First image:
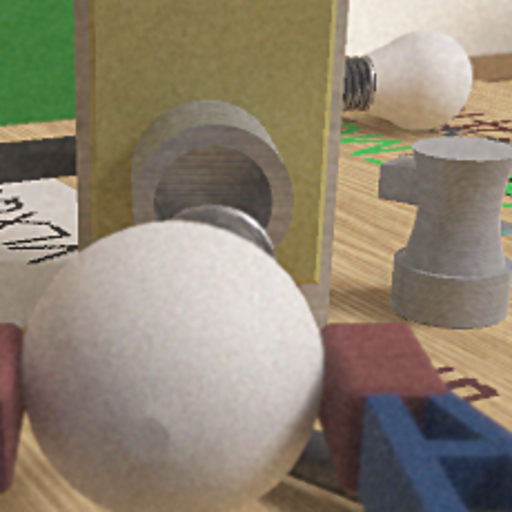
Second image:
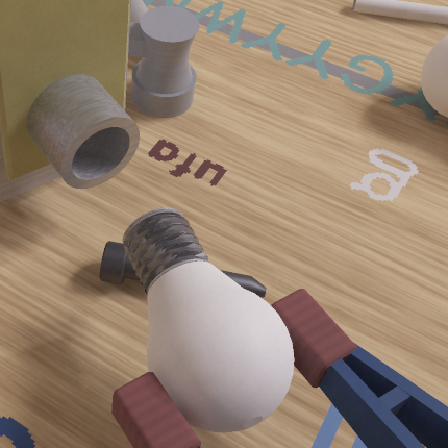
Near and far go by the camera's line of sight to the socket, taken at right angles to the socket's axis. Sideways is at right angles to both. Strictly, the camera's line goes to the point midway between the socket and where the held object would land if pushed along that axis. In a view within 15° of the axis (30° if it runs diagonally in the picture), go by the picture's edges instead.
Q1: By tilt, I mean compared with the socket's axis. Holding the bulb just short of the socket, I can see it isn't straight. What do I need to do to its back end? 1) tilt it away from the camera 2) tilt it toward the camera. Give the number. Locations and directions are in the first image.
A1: 1
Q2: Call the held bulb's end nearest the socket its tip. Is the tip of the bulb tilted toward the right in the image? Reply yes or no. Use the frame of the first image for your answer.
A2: yes
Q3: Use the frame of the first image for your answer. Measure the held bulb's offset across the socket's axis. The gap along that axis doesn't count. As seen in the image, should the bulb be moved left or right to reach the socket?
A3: Right
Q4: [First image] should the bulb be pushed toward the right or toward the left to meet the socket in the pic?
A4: toward the right
